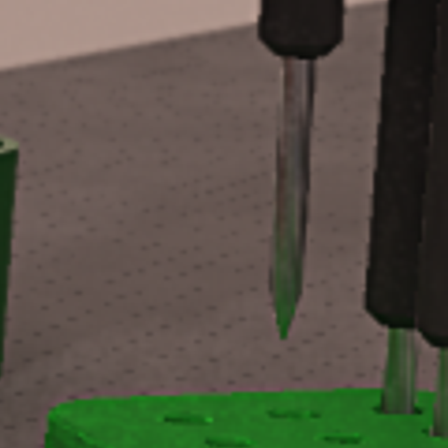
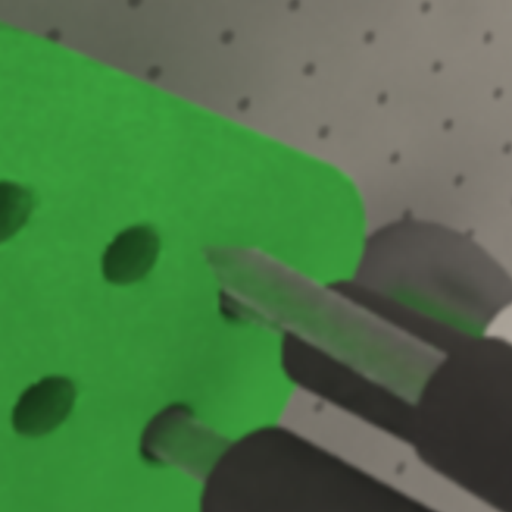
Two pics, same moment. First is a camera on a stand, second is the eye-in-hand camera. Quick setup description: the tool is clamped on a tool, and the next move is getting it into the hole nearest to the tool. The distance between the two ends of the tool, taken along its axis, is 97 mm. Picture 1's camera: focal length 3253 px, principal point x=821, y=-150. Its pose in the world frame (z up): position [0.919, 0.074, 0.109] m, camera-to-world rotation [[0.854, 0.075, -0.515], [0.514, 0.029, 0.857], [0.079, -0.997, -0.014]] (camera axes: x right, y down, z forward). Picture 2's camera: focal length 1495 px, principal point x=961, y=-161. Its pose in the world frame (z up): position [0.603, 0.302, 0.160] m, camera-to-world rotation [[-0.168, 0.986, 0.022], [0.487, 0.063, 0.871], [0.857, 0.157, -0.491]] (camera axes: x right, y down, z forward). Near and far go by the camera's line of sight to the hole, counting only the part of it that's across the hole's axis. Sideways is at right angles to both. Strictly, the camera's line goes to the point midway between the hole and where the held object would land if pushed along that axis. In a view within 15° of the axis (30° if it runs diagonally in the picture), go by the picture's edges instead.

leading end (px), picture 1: x=283, y=339
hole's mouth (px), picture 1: x=293, y=414
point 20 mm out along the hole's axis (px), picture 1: x=305, y=254
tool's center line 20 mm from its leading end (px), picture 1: x=292, y=181
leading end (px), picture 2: x=203, y=248
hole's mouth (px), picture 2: x=134, y=257
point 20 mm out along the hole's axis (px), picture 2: x=266, y=323
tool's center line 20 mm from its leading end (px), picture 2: x=332, y=323
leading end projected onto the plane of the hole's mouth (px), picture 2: x=147, y=221
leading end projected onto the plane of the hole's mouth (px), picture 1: x=277, y=409
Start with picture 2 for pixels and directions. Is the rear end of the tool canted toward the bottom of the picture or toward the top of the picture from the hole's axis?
down
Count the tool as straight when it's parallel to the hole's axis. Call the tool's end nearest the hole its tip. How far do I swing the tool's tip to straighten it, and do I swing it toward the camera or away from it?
2°, toward the camera
